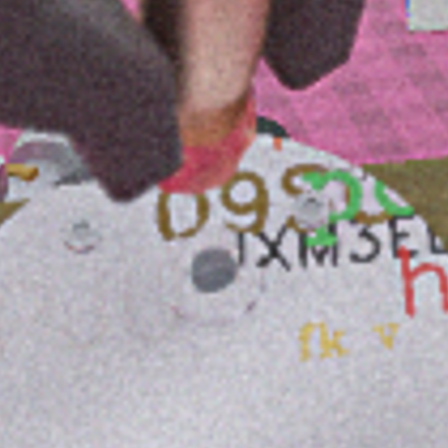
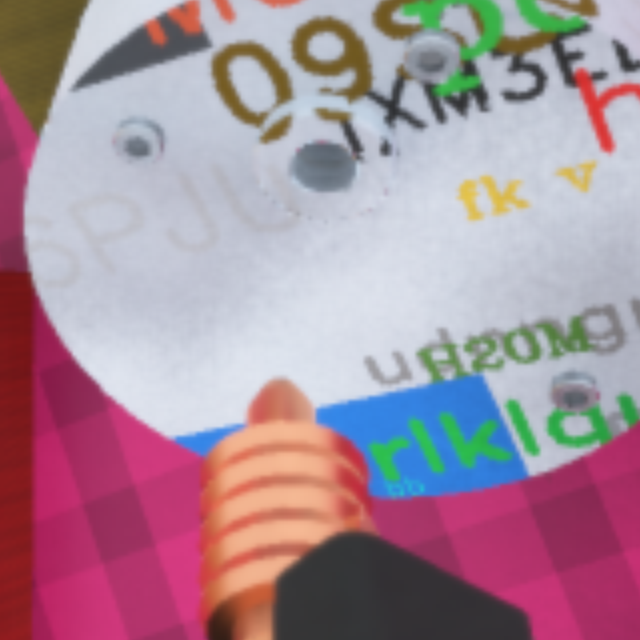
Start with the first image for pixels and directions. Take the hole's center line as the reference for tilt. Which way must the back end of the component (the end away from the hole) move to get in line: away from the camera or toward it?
Away from the camera
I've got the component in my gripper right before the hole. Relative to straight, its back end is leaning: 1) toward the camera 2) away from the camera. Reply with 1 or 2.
1
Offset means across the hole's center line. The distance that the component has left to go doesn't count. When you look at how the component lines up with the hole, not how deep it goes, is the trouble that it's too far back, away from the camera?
Yes
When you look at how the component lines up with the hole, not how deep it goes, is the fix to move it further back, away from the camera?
No
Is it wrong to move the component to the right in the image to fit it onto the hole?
No
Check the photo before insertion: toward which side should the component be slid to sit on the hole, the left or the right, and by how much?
The right, 1 mm
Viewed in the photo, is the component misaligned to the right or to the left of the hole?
Left
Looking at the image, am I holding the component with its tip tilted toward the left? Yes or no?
Yes
